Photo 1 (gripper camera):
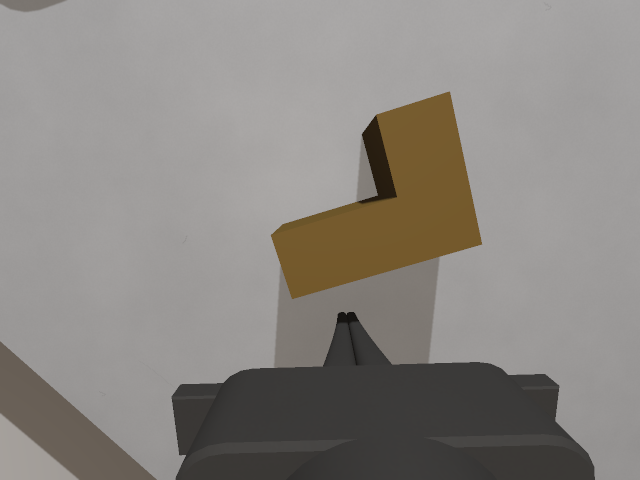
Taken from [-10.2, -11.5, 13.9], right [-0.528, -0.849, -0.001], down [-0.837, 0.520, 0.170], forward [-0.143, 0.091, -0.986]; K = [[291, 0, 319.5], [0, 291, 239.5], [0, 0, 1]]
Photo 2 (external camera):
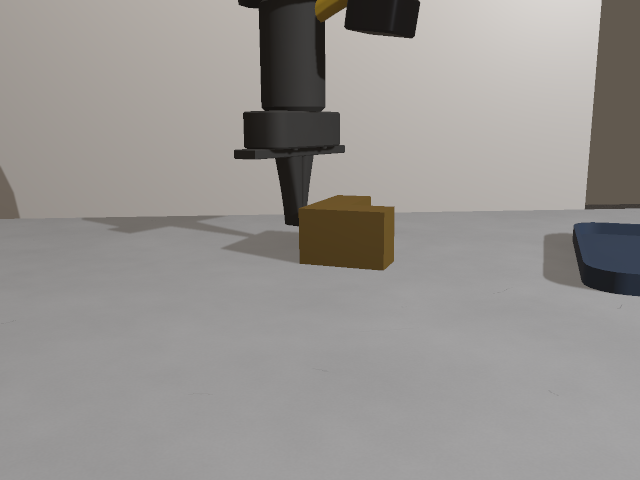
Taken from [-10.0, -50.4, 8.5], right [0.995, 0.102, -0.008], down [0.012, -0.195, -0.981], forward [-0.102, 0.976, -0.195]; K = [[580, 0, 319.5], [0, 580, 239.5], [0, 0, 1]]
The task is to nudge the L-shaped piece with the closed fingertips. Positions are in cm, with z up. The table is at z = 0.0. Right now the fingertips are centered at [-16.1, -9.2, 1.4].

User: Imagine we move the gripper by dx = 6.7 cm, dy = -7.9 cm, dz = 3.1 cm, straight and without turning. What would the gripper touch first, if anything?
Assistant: The L-shaped piece

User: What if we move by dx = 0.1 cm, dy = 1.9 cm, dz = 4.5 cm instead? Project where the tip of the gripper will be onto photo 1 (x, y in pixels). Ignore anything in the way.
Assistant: [305, 418]
